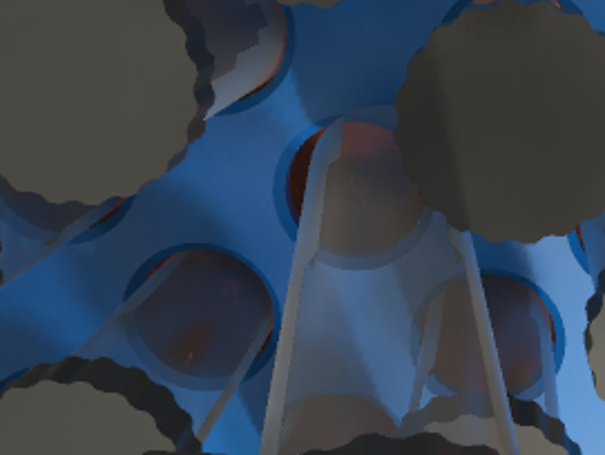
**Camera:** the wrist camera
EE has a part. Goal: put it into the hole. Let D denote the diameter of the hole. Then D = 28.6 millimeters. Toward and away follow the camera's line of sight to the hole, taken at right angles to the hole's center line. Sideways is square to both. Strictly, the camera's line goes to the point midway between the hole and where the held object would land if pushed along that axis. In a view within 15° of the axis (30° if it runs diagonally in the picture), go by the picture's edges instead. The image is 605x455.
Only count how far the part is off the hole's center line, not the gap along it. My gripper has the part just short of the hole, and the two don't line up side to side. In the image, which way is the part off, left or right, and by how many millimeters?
Right, 3 mm
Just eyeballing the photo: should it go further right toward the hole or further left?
It should go further left.
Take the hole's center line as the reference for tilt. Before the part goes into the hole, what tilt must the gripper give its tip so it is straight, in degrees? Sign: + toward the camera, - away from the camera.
-2°
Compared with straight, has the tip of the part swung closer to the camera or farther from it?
closer
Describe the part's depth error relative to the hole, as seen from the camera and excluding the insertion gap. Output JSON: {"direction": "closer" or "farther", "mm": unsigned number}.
{"direction": "closer", "mm": 10}
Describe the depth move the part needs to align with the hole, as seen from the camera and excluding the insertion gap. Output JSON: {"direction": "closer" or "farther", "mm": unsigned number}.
{"direction": "farther", "mm": 10}
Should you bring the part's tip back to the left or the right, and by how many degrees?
The right, 10°
